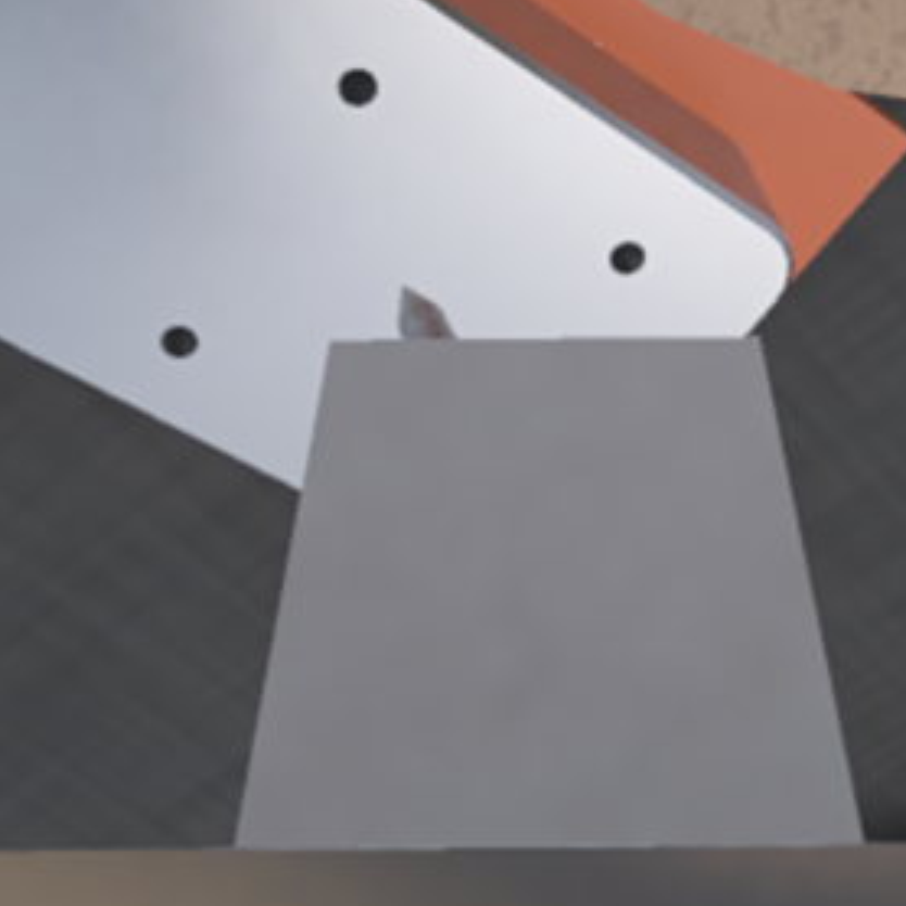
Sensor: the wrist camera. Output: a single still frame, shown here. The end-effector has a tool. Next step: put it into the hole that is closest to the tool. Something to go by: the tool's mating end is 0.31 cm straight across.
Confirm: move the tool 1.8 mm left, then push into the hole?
Not yet. Swing the tool's back end 10° left, pivoting on its tip. Then make that move, and guide it straight in.
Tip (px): (404,288)
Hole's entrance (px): (357,87)
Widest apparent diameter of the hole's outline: 41 px
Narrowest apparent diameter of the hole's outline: 39 px
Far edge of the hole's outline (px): (360,106)
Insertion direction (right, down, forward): [-0.12, -0.57, 0.81]
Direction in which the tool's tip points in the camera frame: [-0.30, -0.55, 0.78]
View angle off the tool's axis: 31°
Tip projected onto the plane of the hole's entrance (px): (378,80)
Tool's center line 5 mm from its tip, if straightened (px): (408,326)
